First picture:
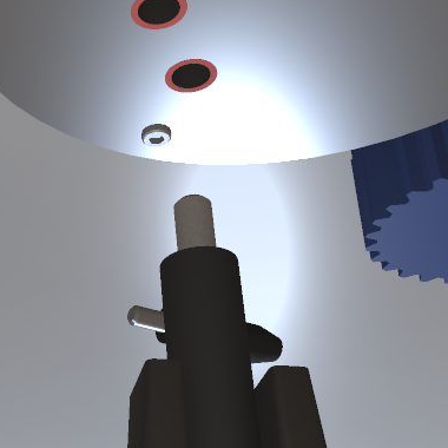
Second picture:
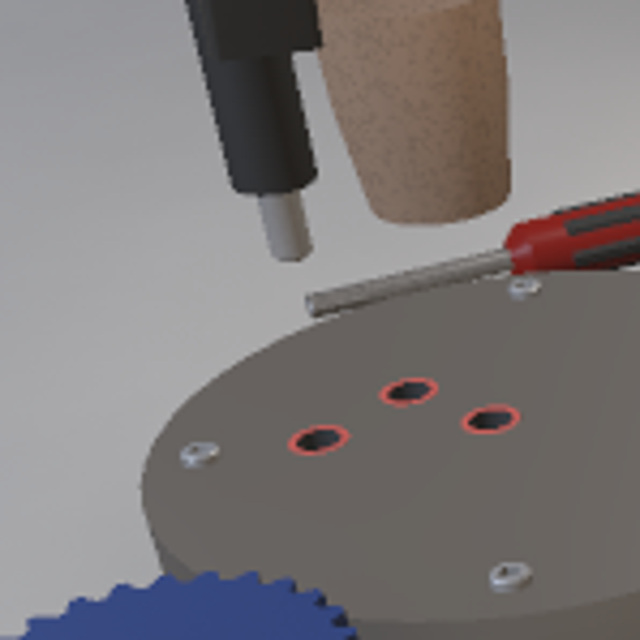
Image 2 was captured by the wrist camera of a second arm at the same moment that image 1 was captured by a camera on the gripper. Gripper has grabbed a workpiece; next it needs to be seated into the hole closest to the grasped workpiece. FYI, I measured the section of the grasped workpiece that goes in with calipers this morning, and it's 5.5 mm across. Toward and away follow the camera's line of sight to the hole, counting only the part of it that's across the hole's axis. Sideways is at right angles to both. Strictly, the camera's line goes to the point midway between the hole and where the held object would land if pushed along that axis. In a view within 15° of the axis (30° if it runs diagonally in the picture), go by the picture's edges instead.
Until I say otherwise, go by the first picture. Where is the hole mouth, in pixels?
(190, 76)
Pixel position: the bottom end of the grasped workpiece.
(191, 201)
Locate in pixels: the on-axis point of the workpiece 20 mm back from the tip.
(204, 320)
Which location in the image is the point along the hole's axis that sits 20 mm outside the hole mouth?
(198, 176)
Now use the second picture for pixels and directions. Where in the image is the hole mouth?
(318, 440)
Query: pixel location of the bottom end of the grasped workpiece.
(293, 256)
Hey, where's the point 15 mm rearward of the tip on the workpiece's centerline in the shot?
(268, 150)
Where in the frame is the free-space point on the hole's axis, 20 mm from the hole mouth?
(286, 310)
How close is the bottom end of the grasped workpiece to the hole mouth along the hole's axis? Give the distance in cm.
2.64 cm
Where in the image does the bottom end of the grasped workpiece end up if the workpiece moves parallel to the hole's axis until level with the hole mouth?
(334, 429)
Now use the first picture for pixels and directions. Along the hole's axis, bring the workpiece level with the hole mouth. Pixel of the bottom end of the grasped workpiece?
(181, 64)
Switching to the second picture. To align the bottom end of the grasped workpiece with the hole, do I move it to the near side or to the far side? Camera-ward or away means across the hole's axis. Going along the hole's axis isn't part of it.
Near side
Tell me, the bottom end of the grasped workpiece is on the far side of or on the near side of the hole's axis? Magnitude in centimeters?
Far side, 0.23 cm
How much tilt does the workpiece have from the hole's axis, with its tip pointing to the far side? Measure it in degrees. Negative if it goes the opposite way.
+1
